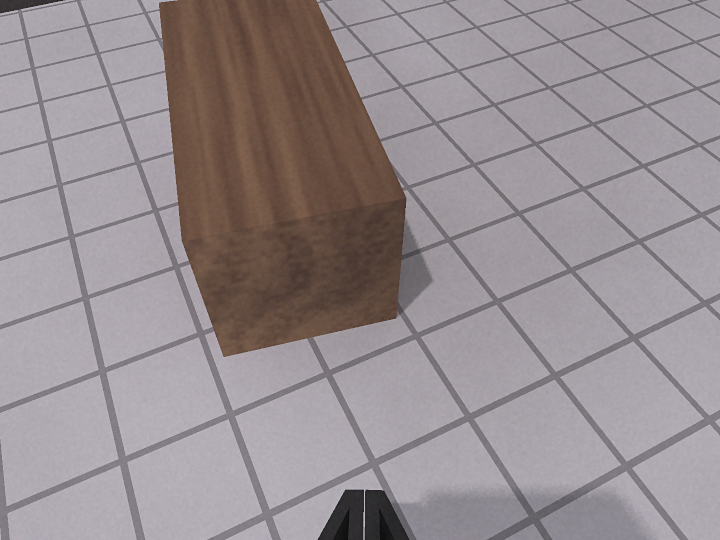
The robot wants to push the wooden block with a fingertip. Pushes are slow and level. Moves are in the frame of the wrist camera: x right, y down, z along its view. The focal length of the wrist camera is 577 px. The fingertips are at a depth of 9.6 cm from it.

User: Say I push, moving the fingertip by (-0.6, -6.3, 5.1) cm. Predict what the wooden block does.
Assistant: It slides, and turns counterclockwise by about 10° (seen from above).

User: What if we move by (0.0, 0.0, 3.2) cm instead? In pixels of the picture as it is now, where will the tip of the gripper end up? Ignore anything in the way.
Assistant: (363, 445)

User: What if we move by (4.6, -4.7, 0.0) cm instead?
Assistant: (638, 221)

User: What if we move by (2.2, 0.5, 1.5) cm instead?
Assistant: (475, 498)

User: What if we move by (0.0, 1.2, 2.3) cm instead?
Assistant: (363, 518)

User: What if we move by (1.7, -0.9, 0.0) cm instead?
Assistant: (469, 448)
